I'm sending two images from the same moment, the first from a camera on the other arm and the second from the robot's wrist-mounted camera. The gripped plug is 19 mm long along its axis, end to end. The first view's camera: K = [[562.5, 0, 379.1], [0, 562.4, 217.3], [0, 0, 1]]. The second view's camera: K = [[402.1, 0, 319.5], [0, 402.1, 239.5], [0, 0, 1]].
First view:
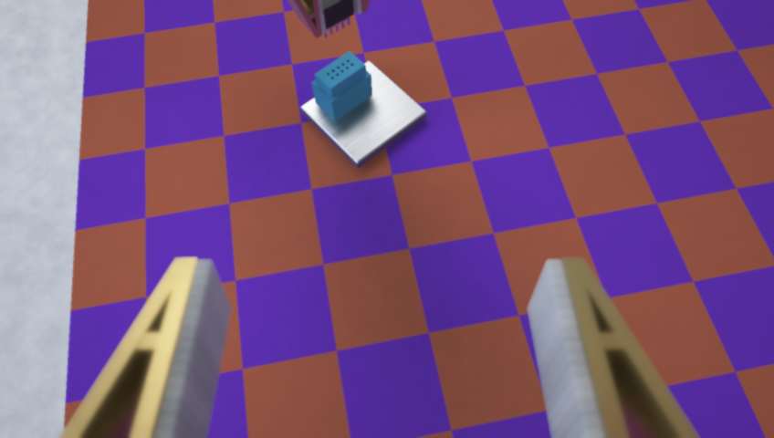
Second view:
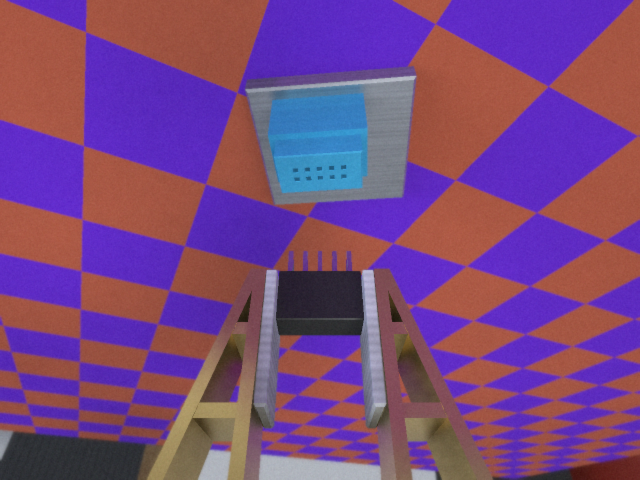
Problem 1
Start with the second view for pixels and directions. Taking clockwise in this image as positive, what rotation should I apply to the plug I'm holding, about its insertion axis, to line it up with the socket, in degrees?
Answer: -4.9°
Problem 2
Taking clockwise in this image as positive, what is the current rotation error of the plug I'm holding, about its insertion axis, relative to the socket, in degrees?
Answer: +4.9°
